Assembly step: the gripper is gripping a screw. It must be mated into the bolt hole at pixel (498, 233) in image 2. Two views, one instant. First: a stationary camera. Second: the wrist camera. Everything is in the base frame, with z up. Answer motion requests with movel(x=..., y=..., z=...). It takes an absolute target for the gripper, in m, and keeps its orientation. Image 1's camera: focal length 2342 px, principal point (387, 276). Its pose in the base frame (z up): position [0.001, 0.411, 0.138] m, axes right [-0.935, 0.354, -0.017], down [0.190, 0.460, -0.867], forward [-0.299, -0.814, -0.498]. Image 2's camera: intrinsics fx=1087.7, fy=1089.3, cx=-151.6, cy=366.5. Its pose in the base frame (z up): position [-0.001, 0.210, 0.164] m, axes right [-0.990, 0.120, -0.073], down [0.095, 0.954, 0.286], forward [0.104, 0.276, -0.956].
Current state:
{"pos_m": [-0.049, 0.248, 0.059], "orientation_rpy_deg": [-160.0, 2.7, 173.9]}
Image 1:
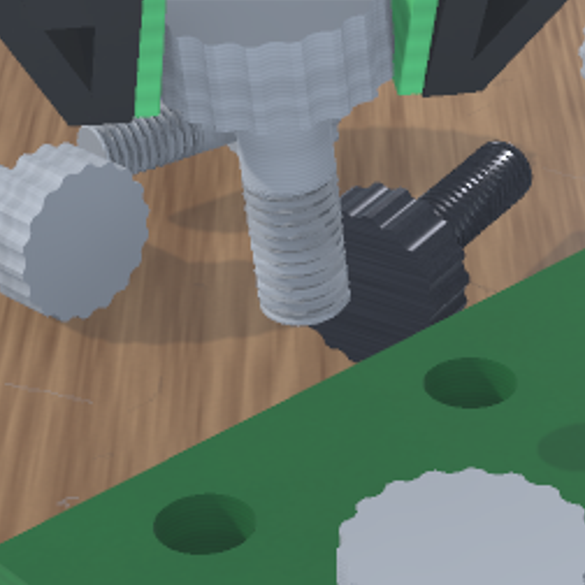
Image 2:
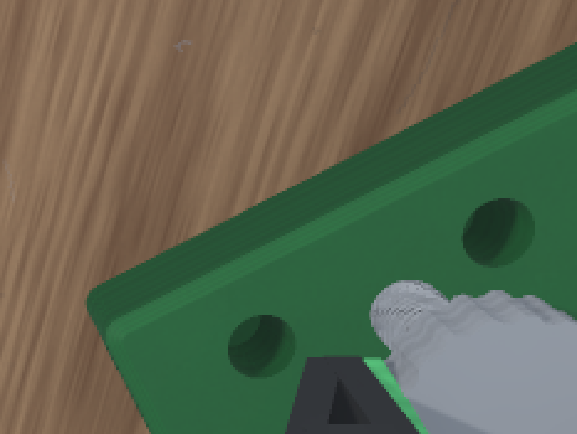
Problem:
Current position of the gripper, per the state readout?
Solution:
[-0.049, 0.248, 0.059]
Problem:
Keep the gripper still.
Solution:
movel(x=-0.049, y=0.248, z=0.059)
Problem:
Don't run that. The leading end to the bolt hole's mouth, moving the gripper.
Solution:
movel(x=-0.066, y=0.243, z=0.044)
